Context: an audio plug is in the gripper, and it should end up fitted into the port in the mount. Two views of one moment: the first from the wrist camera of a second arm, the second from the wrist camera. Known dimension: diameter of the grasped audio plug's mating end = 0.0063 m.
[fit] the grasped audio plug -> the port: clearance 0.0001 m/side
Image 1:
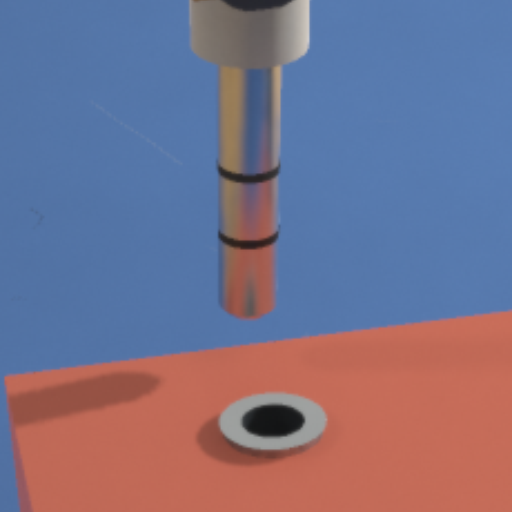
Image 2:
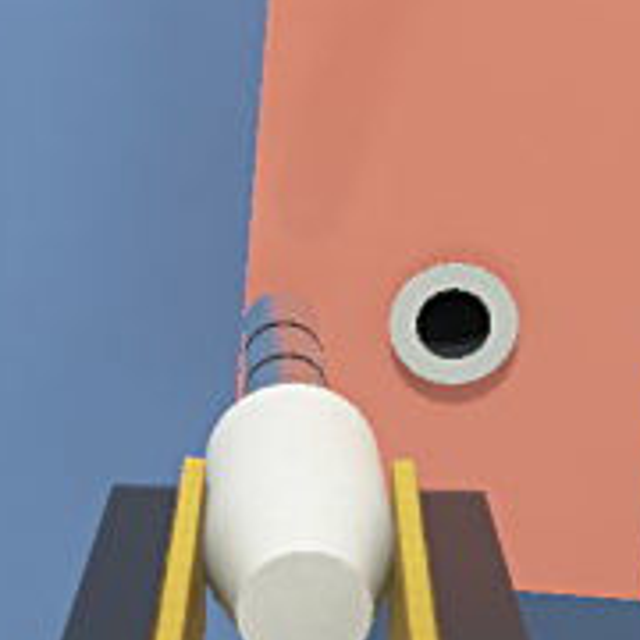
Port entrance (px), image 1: [272, 421]
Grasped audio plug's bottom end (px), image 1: [247, 309]
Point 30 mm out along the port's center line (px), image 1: [264, 149]
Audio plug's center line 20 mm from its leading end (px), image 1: [248, 137]
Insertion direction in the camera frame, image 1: [0.03, 0.81, 0.59]
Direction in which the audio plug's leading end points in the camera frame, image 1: [-0.01, 0.79, 0.62]
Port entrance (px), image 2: [453, 324]
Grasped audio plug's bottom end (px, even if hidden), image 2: [280, 323]
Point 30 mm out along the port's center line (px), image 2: [486, 471]
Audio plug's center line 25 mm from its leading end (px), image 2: [289, 437]
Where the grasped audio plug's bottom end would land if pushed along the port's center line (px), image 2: [281, 303]
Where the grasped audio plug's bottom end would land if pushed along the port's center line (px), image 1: [249, 349]

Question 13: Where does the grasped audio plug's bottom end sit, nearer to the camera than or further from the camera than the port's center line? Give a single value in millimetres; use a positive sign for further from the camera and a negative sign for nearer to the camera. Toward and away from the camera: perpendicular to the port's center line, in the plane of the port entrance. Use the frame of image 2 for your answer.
-3.3

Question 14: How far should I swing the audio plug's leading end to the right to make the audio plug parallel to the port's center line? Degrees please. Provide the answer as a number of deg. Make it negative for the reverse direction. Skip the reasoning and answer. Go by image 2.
+3

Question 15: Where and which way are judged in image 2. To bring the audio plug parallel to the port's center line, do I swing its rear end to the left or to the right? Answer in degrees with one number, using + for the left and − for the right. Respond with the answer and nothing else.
+3

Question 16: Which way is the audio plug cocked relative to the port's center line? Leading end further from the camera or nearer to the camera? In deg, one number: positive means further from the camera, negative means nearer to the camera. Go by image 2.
+1

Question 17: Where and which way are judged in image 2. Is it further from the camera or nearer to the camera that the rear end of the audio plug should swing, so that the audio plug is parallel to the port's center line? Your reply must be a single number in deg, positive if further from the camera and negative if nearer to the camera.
+1

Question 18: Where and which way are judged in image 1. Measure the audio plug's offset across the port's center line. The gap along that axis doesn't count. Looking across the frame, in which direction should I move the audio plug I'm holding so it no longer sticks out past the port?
To the right.

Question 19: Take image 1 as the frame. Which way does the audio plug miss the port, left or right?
left
